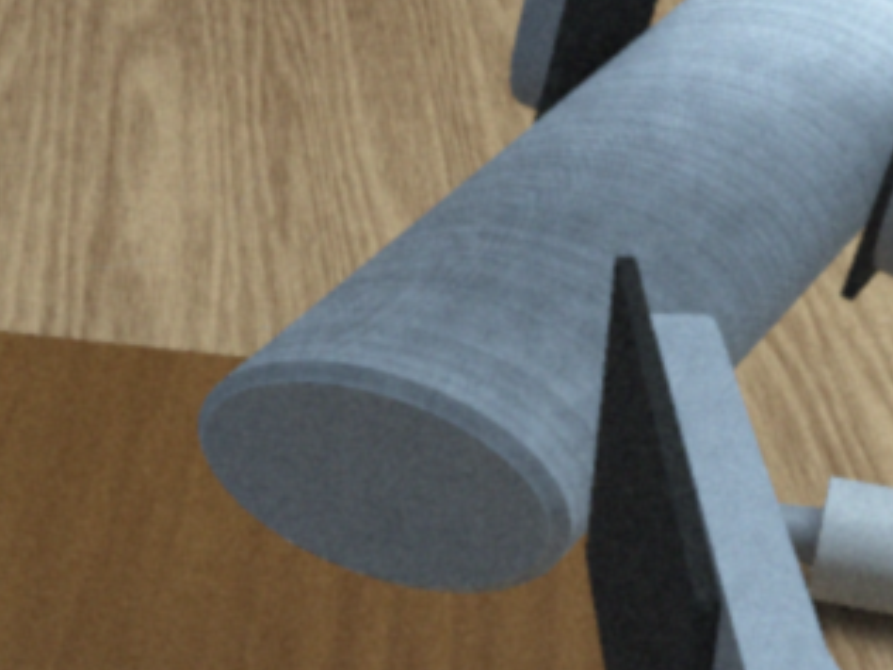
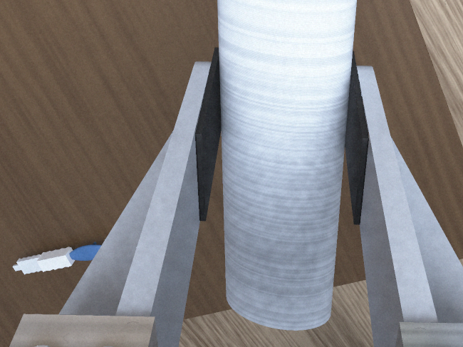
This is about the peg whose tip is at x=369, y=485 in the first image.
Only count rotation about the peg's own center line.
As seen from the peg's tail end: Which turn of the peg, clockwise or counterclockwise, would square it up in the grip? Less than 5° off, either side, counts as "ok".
Counterclockwise
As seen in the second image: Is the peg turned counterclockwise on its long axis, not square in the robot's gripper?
No
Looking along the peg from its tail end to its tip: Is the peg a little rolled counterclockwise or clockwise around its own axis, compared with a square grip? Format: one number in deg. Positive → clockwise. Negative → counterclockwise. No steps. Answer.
16
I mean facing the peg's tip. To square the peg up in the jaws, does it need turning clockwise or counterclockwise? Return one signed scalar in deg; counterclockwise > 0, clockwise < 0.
-16
